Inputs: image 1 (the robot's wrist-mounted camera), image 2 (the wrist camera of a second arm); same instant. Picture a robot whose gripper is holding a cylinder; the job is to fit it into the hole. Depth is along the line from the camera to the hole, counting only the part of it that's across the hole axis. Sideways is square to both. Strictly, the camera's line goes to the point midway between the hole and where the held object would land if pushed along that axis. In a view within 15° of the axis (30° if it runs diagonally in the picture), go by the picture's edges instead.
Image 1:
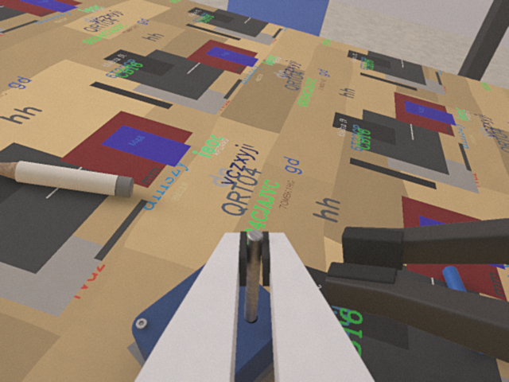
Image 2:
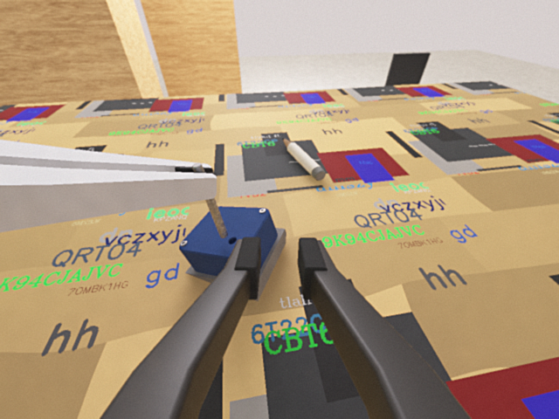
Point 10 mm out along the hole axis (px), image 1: [251, 305]
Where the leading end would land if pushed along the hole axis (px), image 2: [227, 242]
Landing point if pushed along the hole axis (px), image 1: [250, 323]
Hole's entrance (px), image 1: [251, 316]
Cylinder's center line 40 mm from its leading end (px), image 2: [202, 180]

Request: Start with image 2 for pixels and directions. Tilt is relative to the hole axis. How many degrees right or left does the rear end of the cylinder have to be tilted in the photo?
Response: 6° left.

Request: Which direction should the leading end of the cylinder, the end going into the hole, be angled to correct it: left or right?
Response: right
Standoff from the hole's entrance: 5.7 mm
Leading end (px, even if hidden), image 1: [250, 316]
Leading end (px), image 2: [224, 235]
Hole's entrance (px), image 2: [232, 240]

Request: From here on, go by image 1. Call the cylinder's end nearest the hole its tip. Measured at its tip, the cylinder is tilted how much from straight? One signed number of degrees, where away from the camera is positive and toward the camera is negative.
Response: -6°

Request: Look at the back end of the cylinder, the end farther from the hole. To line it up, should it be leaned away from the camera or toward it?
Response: Toward it
